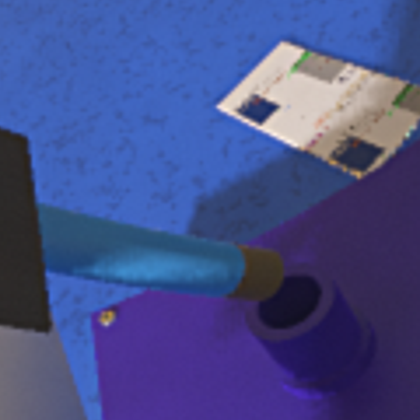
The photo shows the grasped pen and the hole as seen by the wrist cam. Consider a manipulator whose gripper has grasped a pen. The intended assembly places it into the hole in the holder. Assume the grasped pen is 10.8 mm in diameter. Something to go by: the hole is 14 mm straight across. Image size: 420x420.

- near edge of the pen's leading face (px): [276, 288]
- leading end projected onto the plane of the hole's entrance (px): [292, 313]

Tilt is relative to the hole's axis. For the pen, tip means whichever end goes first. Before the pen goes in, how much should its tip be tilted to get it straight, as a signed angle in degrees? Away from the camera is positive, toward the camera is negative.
-9.9°

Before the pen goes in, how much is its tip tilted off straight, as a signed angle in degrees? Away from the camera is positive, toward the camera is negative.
+9.9°
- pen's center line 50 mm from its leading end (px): [62, 241]
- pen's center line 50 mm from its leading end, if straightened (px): [157, 118]
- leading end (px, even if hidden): [265, 275]

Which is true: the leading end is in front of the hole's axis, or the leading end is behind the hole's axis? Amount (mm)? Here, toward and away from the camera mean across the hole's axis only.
in front, 3.5 mm

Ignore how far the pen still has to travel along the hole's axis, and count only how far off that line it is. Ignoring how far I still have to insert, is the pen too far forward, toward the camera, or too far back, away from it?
It's too far forward.

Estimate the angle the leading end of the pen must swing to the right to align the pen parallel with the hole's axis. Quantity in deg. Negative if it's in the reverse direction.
-27.0

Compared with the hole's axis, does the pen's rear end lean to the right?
no
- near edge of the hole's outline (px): [303, 321]
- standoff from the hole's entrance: 17.0 mm
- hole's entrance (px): [289, 301]
